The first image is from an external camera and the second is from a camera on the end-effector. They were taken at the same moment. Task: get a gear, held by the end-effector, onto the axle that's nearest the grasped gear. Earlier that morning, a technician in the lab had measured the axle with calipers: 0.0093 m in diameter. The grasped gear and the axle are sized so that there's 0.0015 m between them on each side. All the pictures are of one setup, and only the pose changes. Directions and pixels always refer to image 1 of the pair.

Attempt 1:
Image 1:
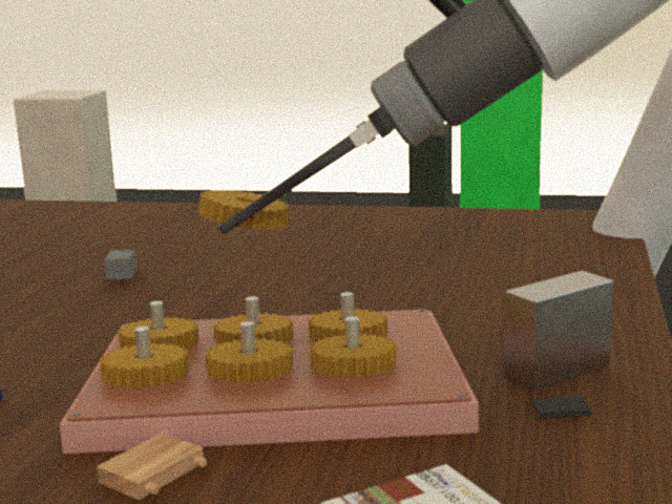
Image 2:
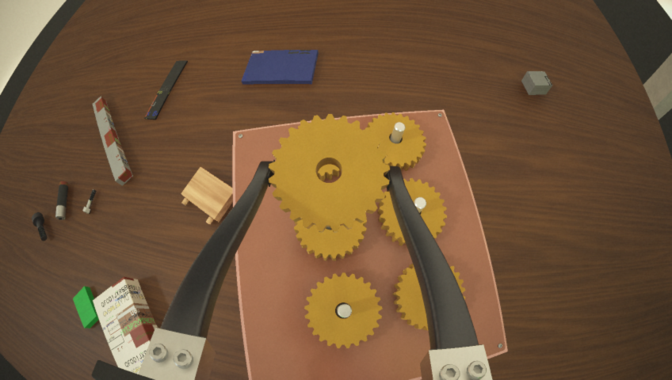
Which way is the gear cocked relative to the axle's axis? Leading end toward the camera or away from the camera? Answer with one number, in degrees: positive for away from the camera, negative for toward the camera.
3.4

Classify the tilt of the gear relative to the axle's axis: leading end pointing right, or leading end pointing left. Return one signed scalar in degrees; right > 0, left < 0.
-11.4

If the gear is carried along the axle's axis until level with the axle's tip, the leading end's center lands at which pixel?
(248, 323)

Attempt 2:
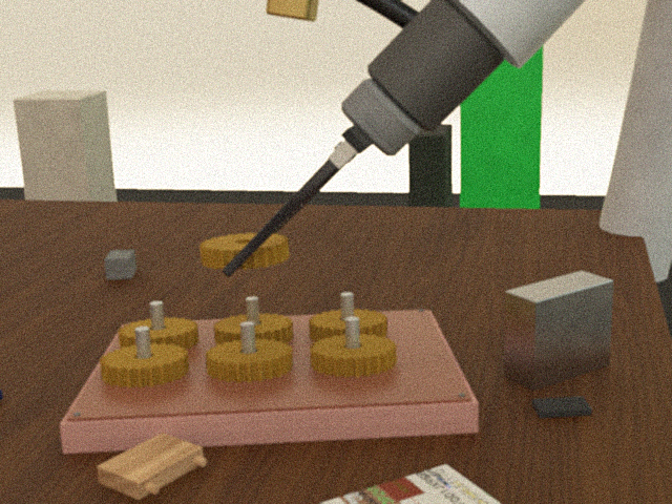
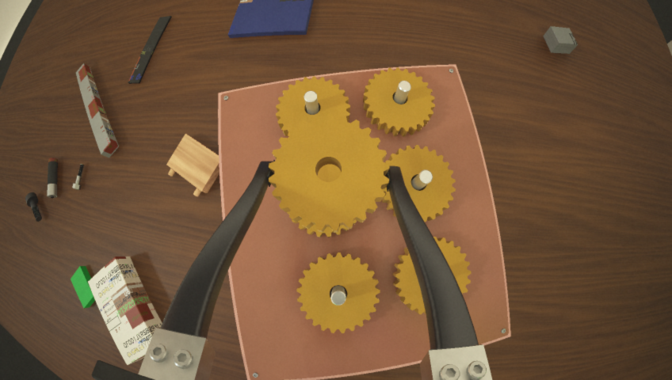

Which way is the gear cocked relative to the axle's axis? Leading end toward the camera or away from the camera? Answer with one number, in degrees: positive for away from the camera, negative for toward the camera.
0.7

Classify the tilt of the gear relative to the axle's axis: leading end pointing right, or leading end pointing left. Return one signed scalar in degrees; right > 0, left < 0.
1.0

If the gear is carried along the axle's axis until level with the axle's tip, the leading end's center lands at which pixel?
(249, 321)

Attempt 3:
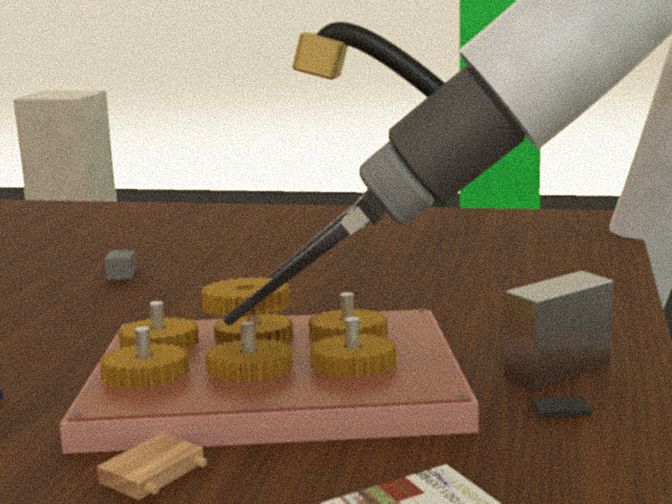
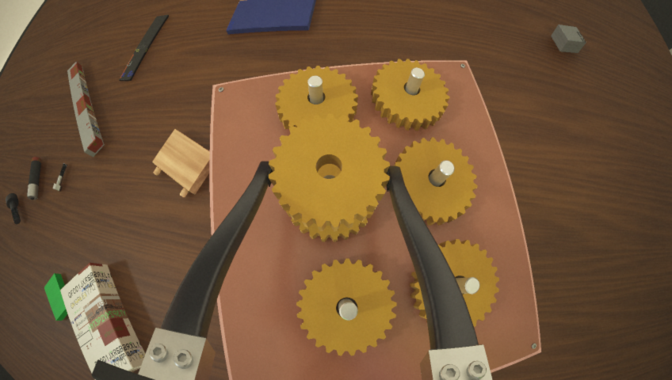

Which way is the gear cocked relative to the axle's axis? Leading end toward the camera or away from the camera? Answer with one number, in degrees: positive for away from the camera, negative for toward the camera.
0.3

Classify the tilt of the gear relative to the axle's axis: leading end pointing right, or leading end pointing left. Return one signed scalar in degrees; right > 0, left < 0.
-0.1

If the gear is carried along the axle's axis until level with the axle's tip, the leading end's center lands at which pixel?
(247, 323)

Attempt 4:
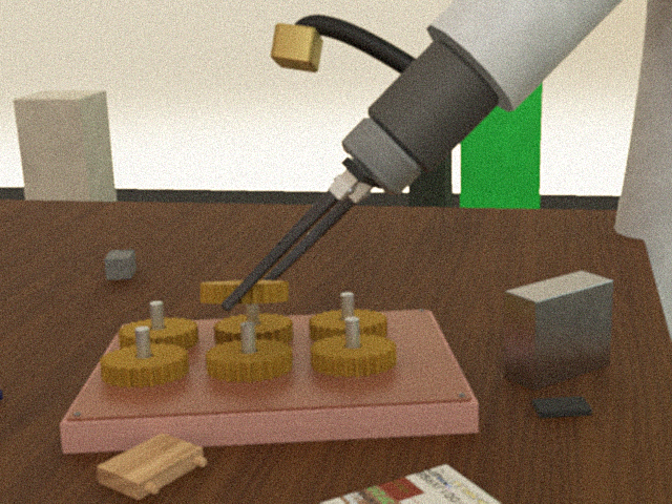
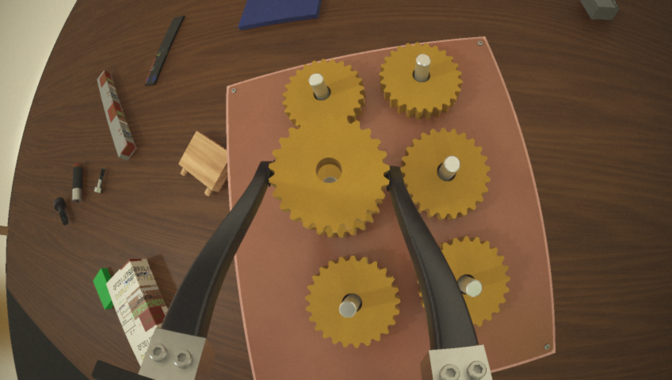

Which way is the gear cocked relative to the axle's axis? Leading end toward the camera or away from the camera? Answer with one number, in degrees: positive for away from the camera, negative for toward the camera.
-10.1

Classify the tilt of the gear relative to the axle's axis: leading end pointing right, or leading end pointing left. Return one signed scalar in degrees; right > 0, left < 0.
-2.4

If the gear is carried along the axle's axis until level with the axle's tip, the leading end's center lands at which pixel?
(245, 322)
